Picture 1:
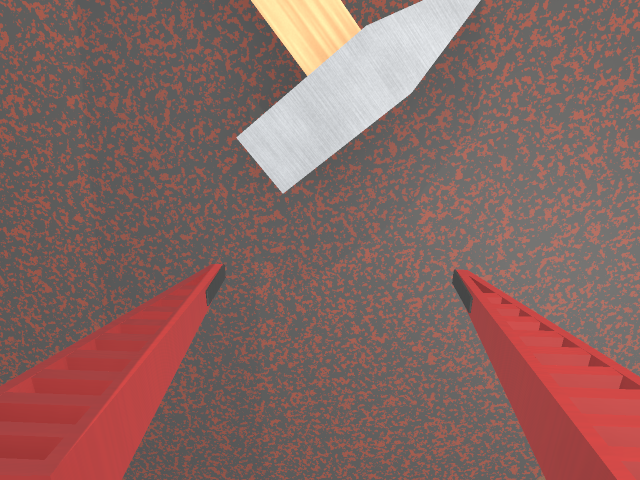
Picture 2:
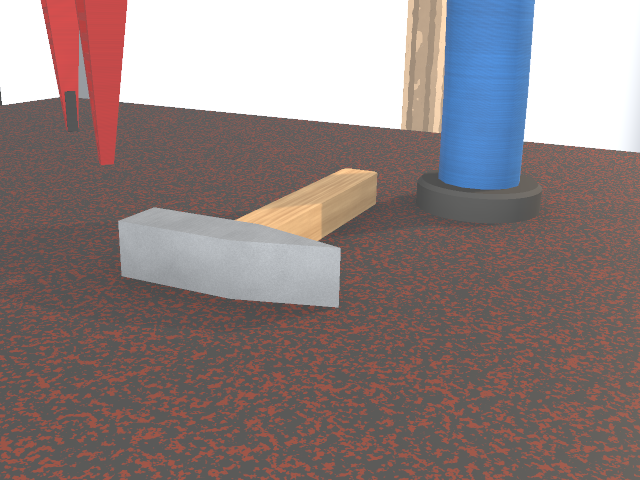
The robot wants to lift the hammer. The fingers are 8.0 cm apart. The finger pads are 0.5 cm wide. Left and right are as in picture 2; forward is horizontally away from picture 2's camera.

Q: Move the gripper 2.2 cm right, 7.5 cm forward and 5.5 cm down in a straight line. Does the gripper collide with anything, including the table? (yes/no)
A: yes
